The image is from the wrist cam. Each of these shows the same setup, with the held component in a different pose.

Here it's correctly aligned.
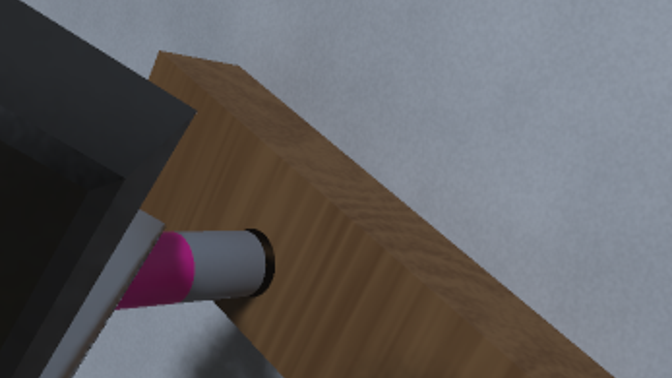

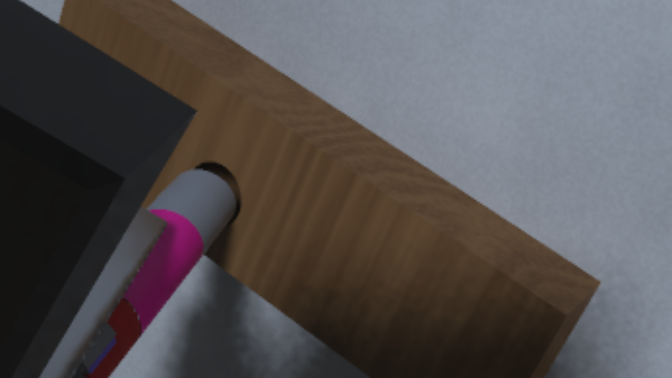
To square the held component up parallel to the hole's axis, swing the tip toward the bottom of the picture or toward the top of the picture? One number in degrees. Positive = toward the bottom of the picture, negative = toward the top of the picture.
21
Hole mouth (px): [214, 195]
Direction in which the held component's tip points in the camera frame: [0.07, -0.49, 0.87]
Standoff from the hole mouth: 2 mm

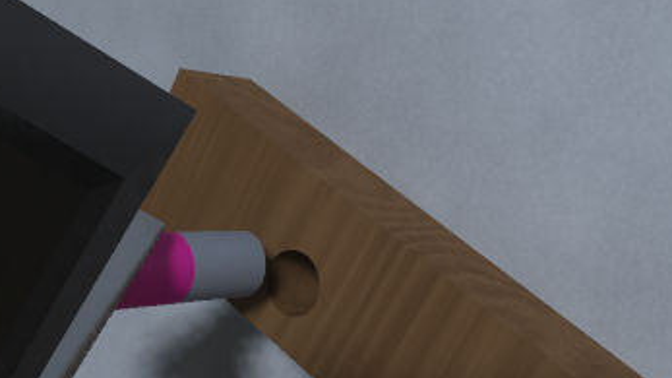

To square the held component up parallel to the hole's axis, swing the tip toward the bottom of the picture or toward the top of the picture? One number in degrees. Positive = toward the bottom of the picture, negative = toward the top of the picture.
-3
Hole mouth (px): [292, 283]
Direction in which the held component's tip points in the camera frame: [0.52, 0.00, 0.86]
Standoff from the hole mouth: 6 mm

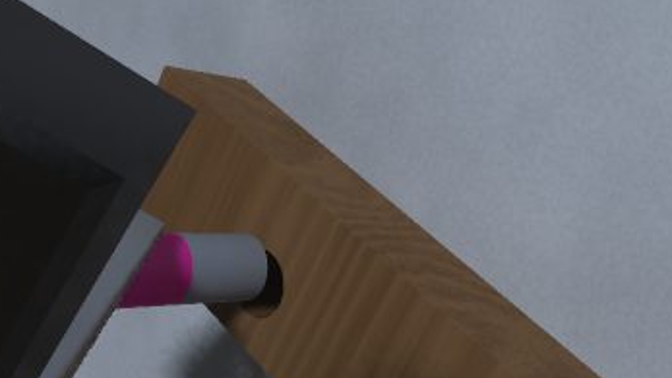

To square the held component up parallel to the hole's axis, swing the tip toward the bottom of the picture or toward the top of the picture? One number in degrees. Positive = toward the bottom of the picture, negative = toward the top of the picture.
-2
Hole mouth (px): [259, 283]
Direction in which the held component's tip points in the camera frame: [0.56, 0.03, 0.83]
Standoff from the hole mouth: 0 mm

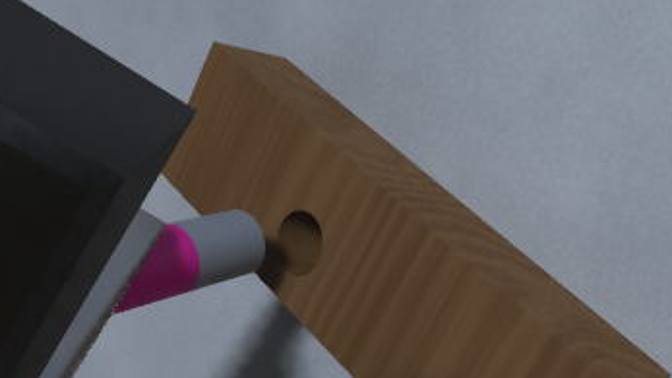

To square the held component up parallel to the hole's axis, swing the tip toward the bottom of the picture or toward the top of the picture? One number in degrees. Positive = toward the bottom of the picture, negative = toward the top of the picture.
11
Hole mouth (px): [299, 243]
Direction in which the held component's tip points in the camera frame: [0.46, -0.16, 0.87]
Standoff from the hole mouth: 10 mm

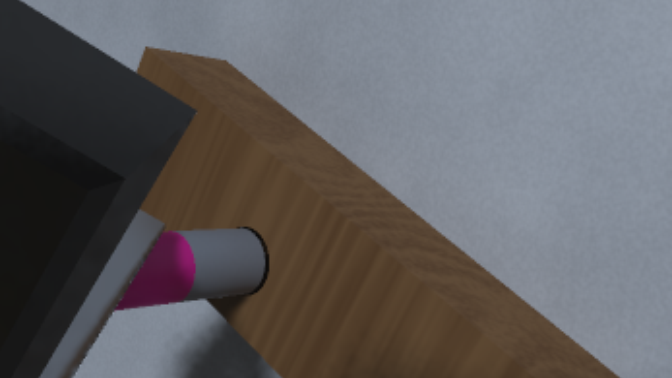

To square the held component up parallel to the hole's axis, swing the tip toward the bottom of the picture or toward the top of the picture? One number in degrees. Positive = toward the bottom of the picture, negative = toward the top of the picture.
0
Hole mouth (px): [244, 261]
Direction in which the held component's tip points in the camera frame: [0.50, -0.02, 0.87]
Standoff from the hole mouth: 0 mm

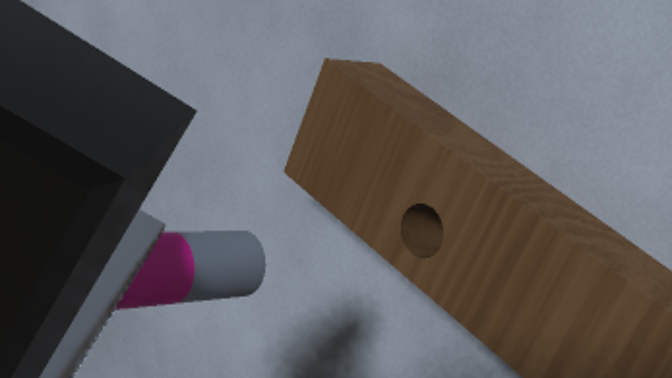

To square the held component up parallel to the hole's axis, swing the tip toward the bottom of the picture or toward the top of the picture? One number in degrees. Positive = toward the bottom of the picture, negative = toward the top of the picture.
-5
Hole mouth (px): [421, 231]
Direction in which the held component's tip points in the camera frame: [0.52, 0.00, 0.86]
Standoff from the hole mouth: 41 mm

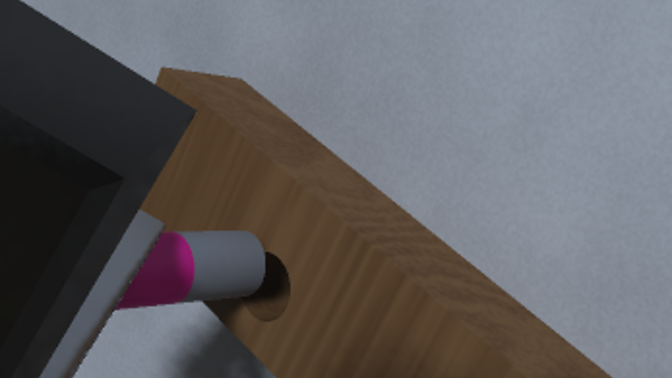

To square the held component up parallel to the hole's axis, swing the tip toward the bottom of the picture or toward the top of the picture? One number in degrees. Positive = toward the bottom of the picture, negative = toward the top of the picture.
-2
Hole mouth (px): [264, 286]
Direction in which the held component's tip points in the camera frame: [0.52, 0.00, 0.86]
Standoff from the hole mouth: 0 mm
